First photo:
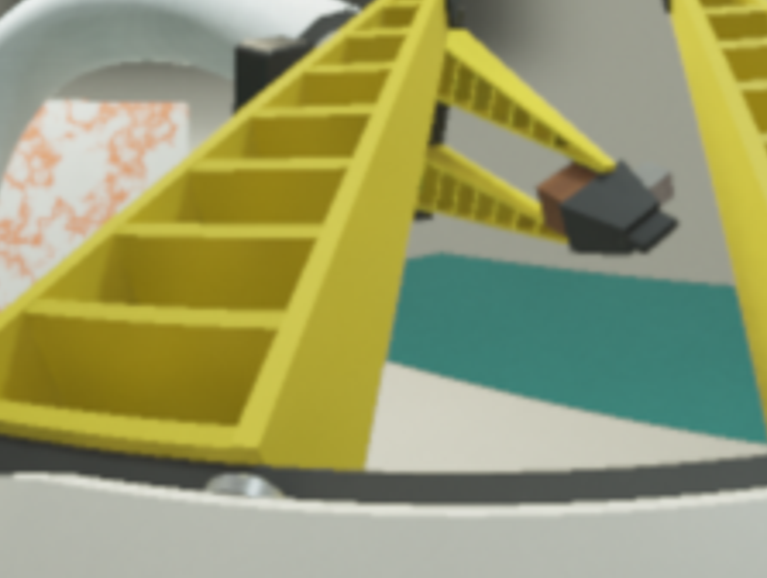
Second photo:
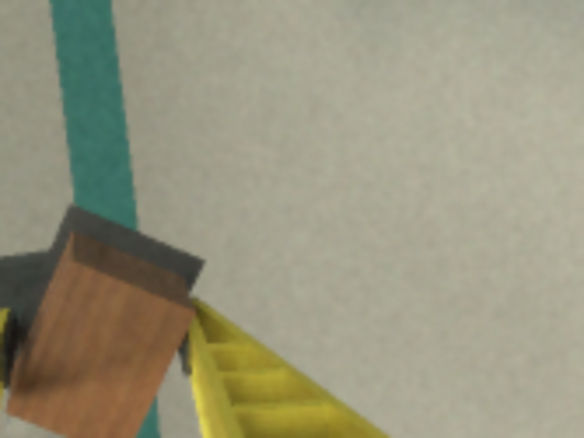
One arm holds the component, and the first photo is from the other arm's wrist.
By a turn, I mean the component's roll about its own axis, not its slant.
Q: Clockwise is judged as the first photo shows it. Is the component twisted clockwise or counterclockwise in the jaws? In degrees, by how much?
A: counterclockwise, 27.2 deg

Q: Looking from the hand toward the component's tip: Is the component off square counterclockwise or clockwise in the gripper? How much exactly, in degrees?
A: clockwise, 27.2 deg

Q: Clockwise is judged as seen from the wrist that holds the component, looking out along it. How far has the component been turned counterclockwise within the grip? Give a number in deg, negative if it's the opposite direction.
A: -27.2

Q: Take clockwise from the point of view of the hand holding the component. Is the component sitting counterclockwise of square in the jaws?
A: no
